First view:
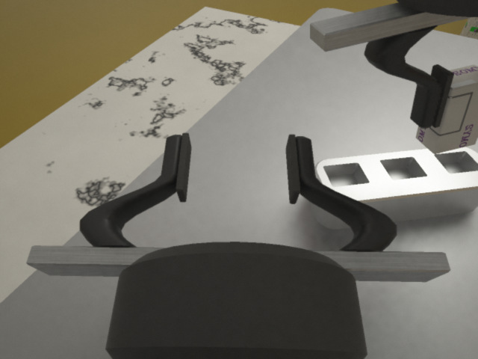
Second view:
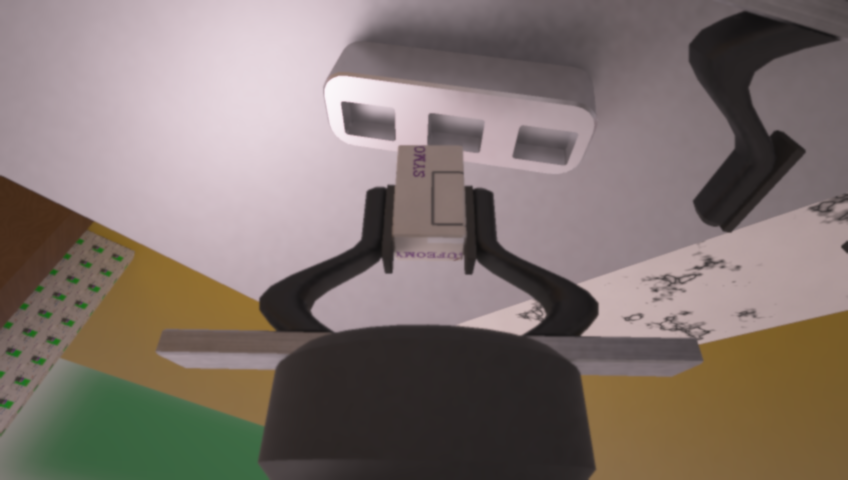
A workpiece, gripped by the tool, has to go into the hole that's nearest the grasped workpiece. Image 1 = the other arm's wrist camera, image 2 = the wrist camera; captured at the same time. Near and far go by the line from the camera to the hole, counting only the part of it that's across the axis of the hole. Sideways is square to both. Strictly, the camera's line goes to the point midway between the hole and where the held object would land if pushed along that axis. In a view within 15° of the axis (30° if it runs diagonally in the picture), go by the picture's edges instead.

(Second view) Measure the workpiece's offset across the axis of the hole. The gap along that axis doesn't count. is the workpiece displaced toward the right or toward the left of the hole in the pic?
toward the left
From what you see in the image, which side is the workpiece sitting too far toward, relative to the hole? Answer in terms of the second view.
The left
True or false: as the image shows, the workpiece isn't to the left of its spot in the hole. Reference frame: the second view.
False
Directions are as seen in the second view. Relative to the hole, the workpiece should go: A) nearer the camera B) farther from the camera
B
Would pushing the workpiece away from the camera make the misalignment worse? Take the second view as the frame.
No
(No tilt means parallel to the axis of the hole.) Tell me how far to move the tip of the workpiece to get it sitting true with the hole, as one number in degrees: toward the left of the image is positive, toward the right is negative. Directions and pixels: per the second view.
-10°
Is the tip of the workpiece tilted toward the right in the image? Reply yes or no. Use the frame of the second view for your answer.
no
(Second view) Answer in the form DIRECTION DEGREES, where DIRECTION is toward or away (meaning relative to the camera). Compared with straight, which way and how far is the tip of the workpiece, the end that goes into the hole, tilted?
toward 7
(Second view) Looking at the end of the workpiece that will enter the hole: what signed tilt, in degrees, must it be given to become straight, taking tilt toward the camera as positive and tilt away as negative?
-7°
